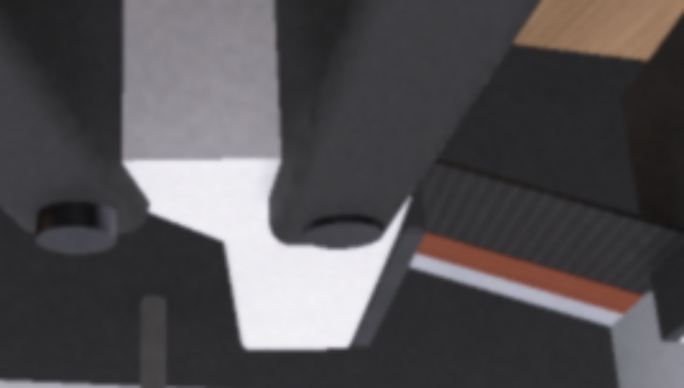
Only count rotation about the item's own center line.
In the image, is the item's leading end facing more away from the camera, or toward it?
Away
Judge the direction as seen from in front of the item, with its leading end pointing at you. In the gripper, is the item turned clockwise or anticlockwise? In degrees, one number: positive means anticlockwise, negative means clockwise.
+19
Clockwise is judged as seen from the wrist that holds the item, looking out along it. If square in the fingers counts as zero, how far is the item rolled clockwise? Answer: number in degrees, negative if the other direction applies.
+19
